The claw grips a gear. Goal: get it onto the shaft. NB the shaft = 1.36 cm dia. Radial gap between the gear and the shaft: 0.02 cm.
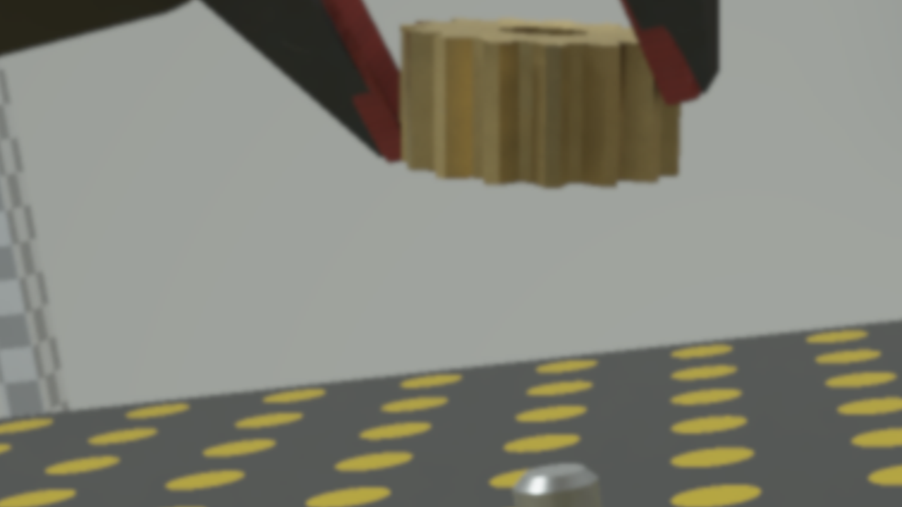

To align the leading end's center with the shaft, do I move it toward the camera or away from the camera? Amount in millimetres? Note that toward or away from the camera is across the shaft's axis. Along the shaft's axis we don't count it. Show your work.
Leading end at [542, 166], shaft at [553, 470]
Gap along the axis ≈ 47.2 mm
Pushed straight on, it lands at [580, 457]
Its miss has a component of 9.7 px away from the camera
Scale that way ≈ 1.18 px/mm
Offset = 9.7 / 1.18 = 8.2 mm
Answer: toward, 8.2 mm

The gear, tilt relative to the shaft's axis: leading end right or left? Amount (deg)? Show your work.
Leading end at [542, 166]
20 mm back along its center line: [543, 36]
If it were straight, that would be at [525, 36]
The difference has a component of 17.7 px right
At about 6.47 px/mm, that's 17.7 / 6.47 = 2.7 mm
Its top leans asin(2.7 / 20) = 8° that way, so its leading end points left
Answer: left, 8°

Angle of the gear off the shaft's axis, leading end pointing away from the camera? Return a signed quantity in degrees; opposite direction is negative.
+6

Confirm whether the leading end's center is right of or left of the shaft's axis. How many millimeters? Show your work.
Leading end at [542, 166], shaft at [553, 470]
Gap along the axis ≈ 47.2 mm
Pushed straight on, it lands at [580, 457]
Its miss has a component of 27.8 px right
Scale that way ≈ 6.22 px/mm
Offset = 27.8 / 6.22 = 4.5 mm
Answer: right, 4.5 mm
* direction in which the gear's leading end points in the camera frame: [-0.05, 0.94, 0.33]
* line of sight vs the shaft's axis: 79°
